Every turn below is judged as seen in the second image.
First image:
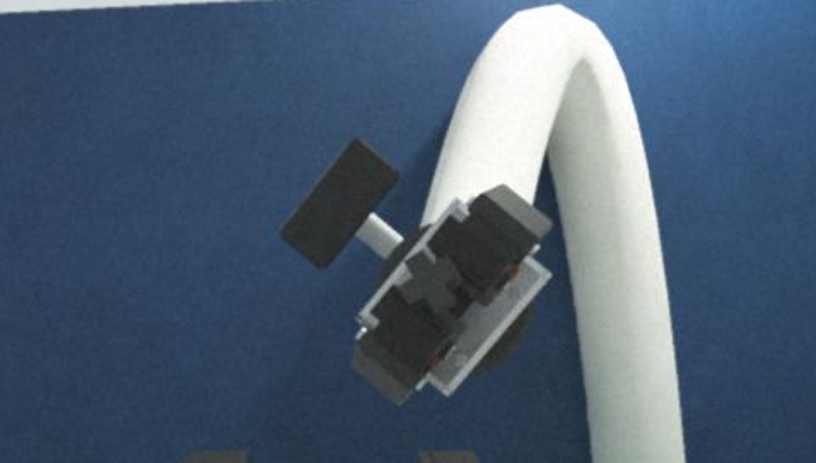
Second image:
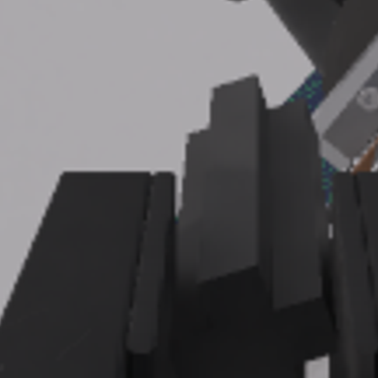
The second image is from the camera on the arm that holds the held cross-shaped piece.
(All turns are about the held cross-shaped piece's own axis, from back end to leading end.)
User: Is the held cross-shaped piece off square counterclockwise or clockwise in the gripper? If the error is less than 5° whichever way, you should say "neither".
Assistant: Counterclockwise
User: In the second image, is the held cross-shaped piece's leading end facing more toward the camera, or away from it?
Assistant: Away
